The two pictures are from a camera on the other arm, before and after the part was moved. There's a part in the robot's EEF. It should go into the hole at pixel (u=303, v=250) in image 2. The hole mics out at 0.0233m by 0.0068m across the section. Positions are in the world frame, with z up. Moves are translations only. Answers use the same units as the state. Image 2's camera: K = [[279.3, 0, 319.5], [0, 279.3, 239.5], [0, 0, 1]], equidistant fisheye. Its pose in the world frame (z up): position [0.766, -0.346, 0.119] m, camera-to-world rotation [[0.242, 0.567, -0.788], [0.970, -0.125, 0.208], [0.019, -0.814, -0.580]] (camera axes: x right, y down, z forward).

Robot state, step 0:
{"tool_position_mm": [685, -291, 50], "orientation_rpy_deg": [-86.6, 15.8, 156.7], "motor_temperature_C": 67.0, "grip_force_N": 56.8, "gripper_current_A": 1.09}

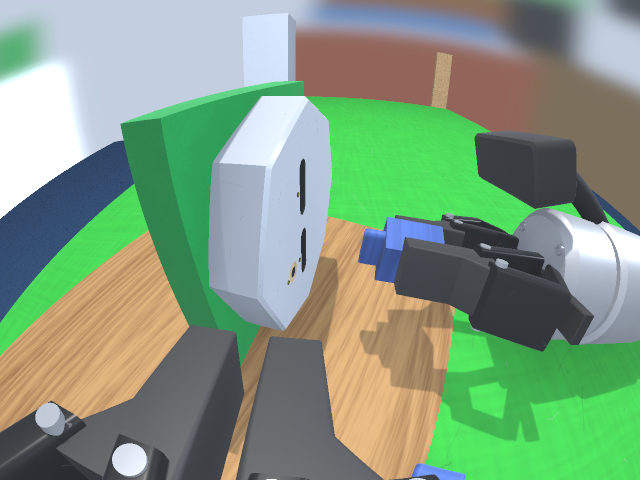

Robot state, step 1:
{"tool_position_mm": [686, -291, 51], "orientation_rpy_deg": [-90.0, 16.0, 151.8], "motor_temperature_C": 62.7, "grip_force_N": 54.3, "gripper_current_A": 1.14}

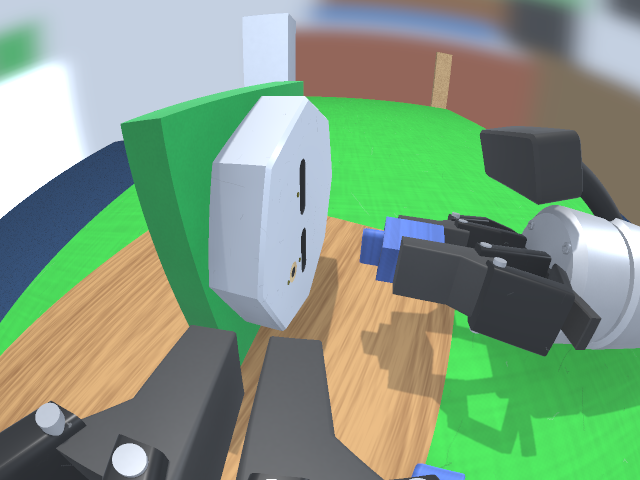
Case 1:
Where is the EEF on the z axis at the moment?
51 mm
